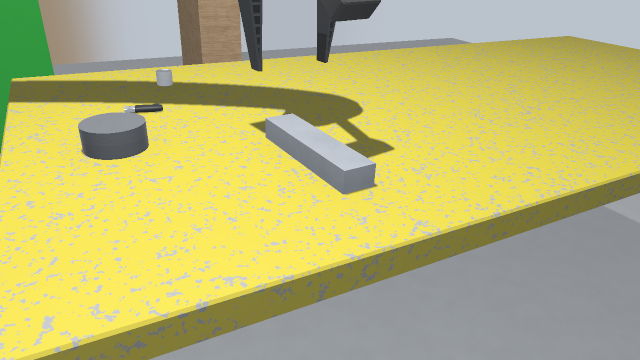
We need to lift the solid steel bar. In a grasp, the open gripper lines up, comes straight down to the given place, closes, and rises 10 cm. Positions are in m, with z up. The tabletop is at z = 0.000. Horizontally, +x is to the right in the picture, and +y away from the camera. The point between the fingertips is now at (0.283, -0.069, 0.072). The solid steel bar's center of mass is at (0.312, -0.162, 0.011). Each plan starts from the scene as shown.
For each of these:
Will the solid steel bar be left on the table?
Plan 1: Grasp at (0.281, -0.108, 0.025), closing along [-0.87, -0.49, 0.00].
Yes.
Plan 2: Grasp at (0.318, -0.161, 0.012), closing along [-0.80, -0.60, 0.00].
No.
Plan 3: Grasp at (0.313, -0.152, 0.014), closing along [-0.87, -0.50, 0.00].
No.
